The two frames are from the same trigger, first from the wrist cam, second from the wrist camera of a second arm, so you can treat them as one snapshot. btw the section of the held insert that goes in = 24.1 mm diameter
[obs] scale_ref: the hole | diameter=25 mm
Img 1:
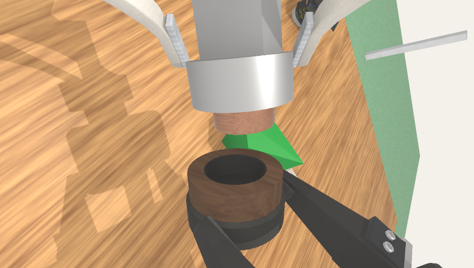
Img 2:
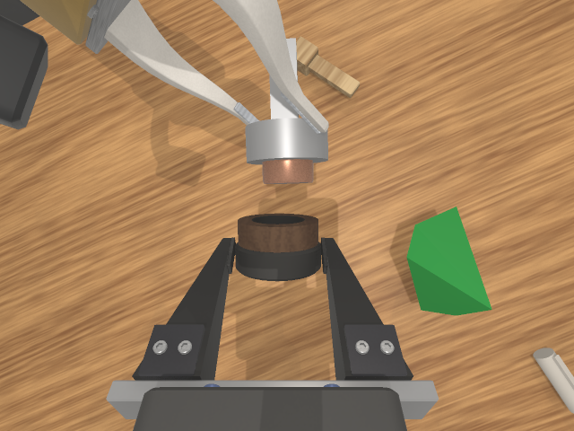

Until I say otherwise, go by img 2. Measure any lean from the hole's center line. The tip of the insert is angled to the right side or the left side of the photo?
It is angled to the right side.
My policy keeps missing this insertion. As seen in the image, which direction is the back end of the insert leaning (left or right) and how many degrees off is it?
Left, 2 degrees
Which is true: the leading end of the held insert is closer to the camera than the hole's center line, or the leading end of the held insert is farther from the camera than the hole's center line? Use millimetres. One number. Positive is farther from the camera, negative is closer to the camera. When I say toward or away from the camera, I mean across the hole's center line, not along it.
-1.5
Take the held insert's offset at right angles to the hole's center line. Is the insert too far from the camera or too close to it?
Too close to the camera, by 1.5 mm.
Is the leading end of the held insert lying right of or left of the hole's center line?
Right
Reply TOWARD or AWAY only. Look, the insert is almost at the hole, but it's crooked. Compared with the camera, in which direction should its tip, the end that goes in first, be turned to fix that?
AWAY
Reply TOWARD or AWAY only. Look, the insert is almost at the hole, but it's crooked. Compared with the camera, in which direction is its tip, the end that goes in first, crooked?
TOWARD
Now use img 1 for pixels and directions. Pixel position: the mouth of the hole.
(235, 167)
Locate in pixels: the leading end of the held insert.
(244, 124)
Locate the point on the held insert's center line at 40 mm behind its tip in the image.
(235, 14)
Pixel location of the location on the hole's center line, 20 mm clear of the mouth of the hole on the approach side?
(234, 121)
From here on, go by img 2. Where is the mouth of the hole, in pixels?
(278, 219)
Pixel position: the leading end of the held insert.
(288, 183)
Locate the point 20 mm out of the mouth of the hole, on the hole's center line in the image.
(278, 178)
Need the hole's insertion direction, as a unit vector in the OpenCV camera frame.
[0.00, 0.99, 0.14]
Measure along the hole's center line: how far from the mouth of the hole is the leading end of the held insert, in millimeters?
17.6 mm
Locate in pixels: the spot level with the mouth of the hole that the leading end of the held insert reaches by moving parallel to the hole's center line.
(288, 219)
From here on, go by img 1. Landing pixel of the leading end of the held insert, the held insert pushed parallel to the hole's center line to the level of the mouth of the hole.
(244, 163)
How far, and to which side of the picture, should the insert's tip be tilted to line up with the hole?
5° to the left
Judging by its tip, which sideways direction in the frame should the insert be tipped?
Left
